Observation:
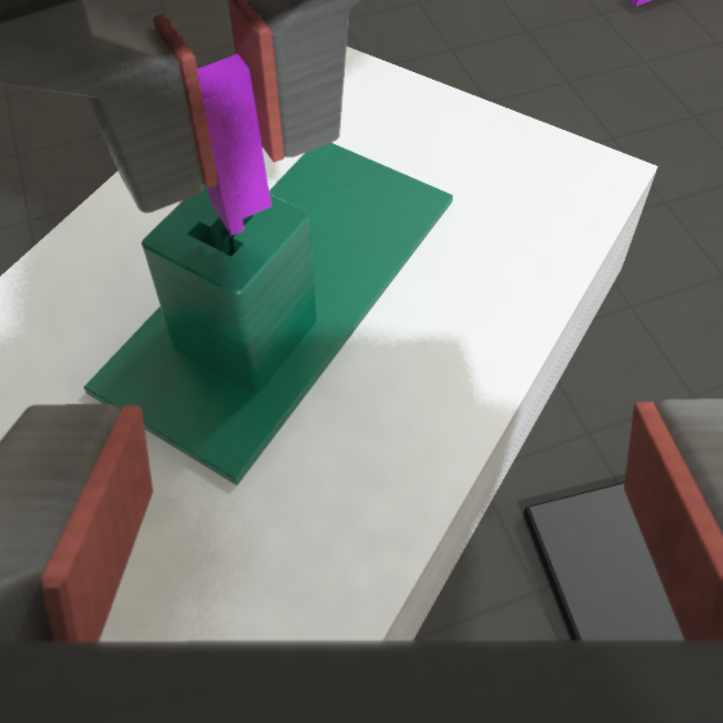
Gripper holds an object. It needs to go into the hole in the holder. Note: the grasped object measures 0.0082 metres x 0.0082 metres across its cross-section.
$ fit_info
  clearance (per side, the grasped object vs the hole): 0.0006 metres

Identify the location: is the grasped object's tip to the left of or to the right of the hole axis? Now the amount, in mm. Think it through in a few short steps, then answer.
Bottom at [244, 208], hole at [226, 227]
Gap along the axis ≈ 7.3 mm
Pushed straight in, it lands at [248, 238]
Its miss has a component of 20.5 px right
Scale that way ≈ 6.01 px/mm
Offset = 20.5 / 6.01 = 3.4 mm
Answer: 3.4 mm right
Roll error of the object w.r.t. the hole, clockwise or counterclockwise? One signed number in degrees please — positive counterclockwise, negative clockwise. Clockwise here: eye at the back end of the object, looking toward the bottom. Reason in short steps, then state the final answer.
Across its bottom, its midline runs from [220, 218] to [266, 198]
Matched to the hole, that would run from [228, 225] to [258, 192]
So it's rolled about 29° clockwise
Answer: -29
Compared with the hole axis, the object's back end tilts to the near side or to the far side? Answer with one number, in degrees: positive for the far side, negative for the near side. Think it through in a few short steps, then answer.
If it were straight, the object would be seen about 43° from end-on
It's seen about 41° from end-on
Its back end leans 43 - 41 = 2° to the near side, so its bottom points to the far side
Answer: -2
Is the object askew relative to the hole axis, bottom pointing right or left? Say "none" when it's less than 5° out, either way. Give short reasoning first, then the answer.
Bottom at [244, 208]
20 mm back along its center line: [225, 117]
If it were straight, that would be at [229, 113]
The difference has a component of 4.4 px left
At about 7.05 px/mm, that's 4.4 / 7.05 = 0.6 mm
Its back end leans asin(0.6 / 20) = 2° that way, so its bottom points right
Answer: none
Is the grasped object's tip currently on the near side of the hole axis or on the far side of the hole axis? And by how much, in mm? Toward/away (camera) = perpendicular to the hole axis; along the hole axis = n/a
3.2 mm to the near side
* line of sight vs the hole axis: 42°
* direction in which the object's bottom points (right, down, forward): [0.03, 0.60, 0.80]
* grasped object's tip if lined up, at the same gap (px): [220, 197]
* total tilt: 3°
